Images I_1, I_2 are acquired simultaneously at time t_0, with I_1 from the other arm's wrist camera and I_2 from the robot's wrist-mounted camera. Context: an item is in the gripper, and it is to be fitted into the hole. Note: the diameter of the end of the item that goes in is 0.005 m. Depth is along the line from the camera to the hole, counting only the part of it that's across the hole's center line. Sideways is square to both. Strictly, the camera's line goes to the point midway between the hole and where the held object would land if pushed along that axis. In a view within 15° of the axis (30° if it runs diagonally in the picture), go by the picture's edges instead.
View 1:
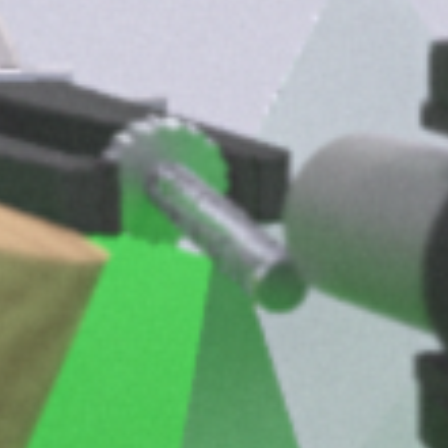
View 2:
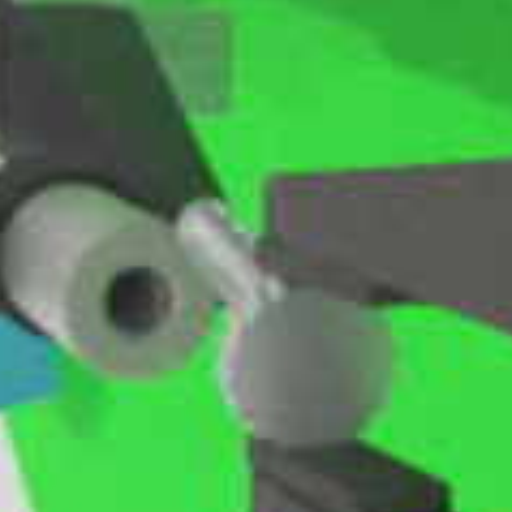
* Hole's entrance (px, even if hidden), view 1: (357, 216)
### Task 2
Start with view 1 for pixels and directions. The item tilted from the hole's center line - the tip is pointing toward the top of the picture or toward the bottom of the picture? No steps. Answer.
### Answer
Down
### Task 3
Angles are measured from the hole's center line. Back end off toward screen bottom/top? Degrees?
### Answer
Toward screen top, 8.1°
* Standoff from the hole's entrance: 0 mm
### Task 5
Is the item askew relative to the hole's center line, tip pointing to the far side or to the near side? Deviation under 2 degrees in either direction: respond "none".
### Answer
Near side
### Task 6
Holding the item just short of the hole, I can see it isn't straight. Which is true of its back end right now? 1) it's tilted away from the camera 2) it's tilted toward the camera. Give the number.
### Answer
1
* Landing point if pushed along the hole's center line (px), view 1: (285, 287)
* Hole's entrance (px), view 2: (141, 302)
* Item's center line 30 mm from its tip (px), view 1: (178, 194)
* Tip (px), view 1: (282, 286)
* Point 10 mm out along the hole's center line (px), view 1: (302, 199)
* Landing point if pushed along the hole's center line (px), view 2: (205, 225)
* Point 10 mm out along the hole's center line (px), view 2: (176, 324)
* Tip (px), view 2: (206, 226)
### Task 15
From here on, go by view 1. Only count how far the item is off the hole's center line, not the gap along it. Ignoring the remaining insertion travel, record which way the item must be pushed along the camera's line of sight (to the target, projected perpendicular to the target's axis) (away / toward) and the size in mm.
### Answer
Away, 4 mm
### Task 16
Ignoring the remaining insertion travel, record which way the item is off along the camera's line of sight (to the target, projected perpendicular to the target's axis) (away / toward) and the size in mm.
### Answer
Toward, 4 mm
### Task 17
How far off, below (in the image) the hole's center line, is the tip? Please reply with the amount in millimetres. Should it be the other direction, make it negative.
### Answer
7
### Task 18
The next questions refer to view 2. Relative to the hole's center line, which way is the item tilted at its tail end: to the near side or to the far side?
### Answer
Near side
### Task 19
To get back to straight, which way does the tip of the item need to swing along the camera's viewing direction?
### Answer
Toward the camera
